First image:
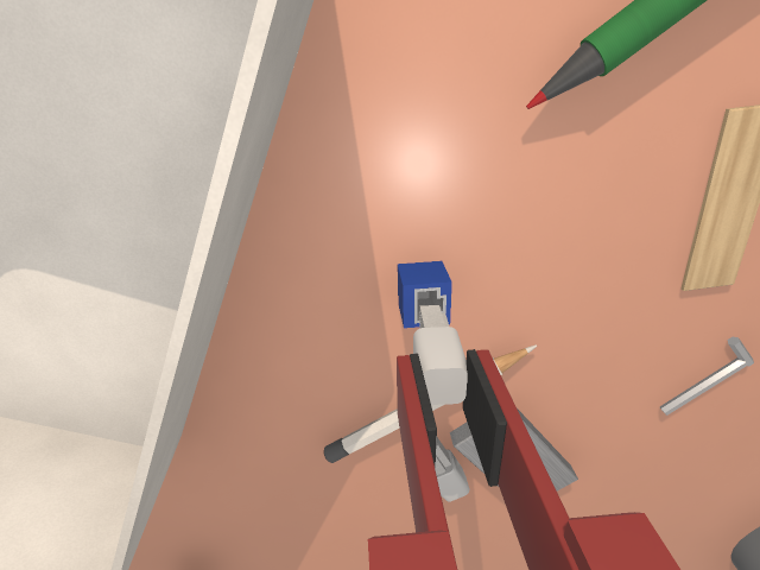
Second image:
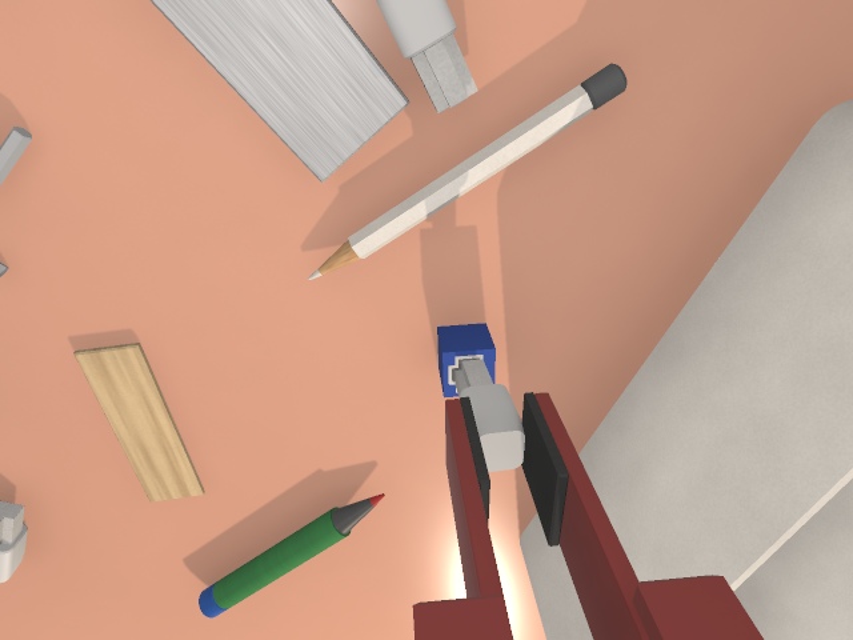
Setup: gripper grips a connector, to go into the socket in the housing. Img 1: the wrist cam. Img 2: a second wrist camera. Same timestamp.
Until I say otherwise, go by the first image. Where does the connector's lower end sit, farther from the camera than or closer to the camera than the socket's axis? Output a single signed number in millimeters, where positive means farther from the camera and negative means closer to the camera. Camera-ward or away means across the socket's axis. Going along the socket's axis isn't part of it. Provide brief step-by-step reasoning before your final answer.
The first image: tip at [429, 319], socket at [427, 305]
The second image: tip at [472, 375], socket at [469, 373]
Let g be the gap along the axis, d the offset away from the first image's camera, and s the offset to the right in the first image
s ≈ -0.9 mm
In the first image it looks 4.7 mm out along the axis: 0.54 g + 0.84 d = 4.7
In the second image it looks 0.6 mm out along the axis: 0.58 g - 0.81 d + 0.05 s = 0.6
Solving: g = 4.7 mm, d = 2.6 mm
Answer: 2.6

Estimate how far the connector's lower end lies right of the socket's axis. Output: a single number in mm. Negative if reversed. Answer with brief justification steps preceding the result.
Tip at [429, 319], socket at [427, 305]
Gap along the axis ≈ 4.7 mm
Pushed straight in, it lands at [426, 312]
Its miss has a component of 2.5 px left
Scale that way ≈ 2.83 px/mm
Offset = 2.5 / 2.83 = 0.9 mm
Answer: -0.9
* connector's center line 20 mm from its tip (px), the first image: [437, 354]
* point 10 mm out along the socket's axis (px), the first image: [432, 321]
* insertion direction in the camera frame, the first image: [-0.08, -0.48, 0.88]
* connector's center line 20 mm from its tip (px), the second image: [486, 415]
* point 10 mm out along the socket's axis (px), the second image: [474, 392]
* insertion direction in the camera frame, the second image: [-0.08, -0.48, 0.88]
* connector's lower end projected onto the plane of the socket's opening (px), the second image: [469, 366]

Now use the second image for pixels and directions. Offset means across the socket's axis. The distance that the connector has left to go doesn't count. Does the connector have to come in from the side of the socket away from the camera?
No

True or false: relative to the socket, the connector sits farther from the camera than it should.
False

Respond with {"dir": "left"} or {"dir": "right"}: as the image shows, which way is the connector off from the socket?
{"dir": "right"}

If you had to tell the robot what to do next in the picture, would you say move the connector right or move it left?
I'd say move it left.
